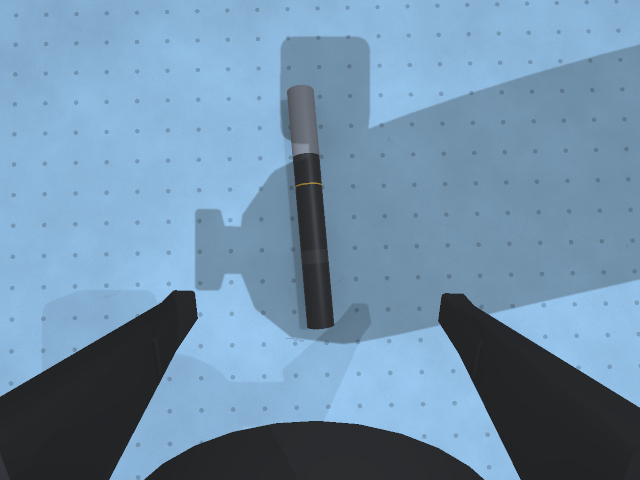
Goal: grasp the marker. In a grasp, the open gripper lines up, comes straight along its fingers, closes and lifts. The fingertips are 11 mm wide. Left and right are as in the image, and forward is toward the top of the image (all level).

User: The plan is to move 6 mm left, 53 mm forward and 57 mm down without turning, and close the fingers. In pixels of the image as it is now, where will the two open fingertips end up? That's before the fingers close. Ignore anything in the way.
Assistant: (224, 200) and (393, 202)

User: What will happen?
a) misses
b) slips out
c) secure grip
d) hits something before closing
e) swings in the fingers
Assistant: c
